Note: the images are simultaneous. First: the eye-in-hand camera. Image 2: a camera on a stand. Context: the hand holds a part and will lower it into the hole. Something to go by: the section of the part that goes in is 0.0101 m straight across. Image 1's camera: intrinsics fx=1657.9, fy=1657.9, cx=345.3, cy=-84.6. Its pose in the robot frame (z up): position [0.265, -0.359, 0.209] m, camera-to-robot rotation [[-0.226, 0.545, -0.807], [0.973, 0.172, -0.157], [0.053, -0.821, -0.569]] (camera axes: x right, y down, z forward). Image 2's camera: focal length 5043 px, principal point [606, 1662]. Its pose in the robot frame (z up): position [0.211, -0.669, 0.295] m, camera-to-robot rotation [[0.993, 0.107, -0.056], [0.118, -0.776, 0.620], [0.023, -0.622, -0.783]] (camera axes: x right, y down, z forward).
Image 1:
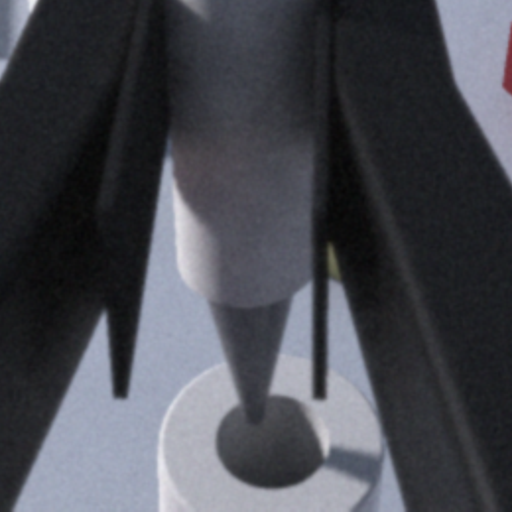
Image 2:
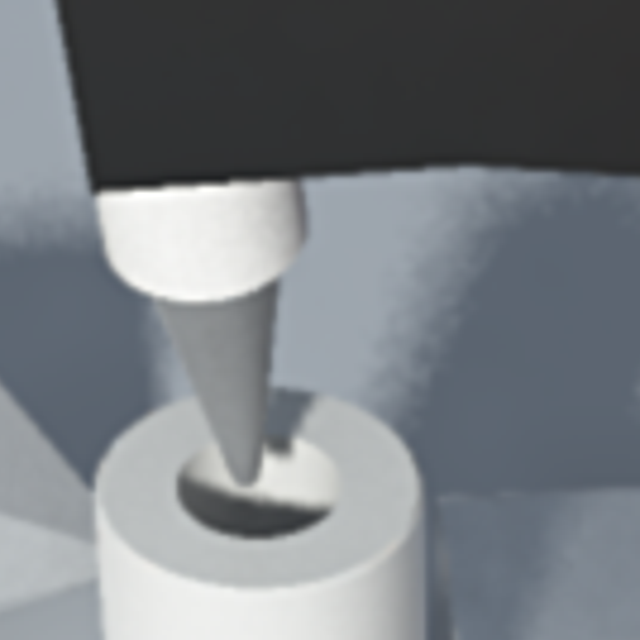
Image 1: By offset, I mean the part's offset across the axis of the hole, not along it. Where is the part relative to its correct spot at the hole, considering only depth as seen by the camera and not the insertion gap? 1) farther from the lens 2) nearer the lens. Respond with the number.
1
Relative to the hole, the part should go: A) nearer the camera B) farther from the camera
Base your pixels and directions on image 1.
A
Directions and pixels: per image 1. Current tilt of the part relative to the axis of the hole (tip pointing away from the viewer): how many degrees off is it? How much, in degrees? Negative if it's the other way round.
-5
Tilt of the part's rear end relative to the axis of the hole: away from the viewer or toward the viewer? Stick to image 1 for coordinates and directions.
away
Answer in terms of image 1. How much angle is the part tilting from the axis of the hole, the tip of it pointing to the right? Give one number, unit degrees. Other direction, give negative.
3
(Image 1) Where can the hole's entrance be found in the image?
[272, 440]
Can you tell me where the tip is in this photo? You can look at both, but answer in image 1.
[253, 417]
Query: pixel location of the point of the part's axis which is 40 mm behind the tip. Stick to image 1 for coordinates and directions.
[244, 100]
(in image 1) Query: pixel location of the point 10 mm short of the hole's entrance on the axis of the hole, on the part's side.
[275, 376]
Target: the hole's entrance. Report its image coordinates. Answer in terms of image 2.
[259, 486]
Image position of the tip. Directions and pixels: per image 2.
[246, 477]
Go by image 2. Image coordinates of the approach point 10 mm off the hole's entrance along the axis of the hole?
[254, 370]
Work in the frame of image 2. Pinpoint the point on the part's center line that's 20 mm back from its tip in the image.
[209, 249]
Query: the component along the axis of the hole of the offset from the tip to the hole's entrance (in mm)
2 mm
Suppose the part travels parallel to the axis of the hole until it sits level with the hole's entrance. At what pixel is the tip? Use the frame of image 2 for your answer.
[247, 505]
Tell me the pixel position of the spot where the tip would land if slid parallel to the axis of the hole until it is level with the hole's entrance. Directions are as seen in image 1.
[252, 432]
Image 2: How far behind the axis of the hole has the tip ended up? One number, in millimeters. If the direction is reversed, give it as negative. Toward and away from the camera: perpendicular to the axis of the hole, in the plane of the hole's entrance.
-2
